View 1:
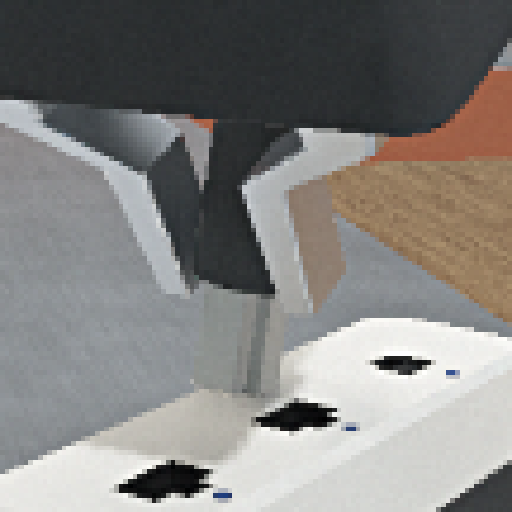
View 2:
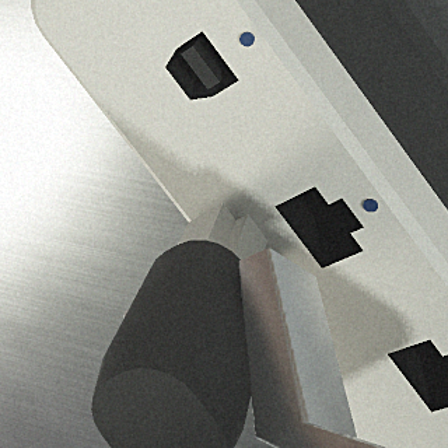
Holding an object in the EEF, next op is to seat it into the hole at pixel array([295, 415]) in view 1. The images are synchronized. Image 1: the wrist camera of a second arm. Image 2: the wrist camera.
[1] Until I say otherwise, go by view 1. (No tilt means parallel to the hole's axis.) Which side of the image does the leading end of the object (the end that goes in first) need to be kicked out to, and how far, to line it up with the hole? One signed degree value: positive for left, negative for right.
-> -7°
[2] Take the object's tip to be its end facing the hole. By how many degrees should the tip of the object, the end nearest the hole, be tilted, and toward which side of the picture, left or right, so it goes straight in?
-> 7° to the right
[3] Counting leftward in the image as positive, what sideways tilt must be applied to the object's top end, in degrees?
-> 7°
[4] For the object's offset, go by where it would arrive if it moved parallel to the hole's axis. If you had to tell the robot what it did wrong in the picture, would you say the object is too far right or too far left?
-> I'd say it's too far left.
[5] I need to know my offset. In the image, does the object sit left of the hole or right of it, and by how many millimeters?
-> Left of it, 8 mm
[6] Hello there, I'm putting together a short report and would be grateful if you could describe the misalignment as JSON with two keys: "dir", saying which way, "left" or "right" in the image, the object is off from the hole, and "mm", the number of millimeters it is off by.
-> {"dir": "left", "mm": 8}
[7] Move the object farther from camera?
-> No
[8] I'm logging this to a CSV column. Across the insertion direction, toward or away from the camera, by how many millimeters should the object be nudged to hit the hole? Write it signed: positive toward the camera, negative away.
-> 11
